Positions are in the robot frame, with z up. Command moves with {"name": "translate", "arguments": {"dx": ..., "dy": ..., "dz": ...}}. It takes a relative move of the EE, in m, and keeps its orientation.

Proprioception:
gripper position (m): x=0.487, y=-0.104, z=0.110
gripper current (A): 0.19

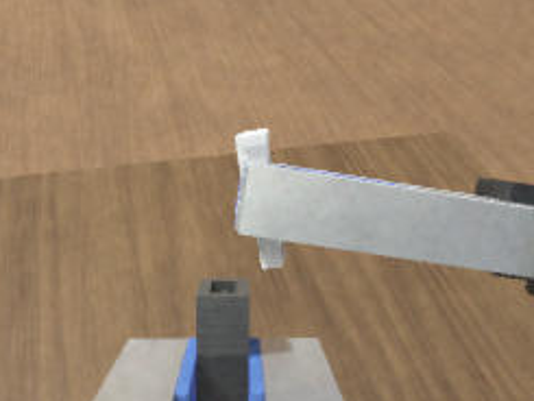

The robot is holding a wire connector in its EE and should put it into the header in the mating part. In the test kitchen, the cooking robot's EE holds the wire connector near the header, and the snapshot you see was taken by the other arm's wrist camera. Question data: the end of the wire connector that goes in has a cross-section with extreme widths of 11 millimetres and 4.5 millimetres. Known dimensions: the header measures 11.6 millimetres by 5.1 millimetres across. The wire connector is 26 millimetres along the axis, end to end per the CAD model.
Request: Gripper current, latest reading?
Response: 0.19 A

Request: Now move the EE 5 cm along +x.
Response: {"name": "translate", "arguments": {"dx": 0.050, "dy": 0.000, "dz": 0.000}}
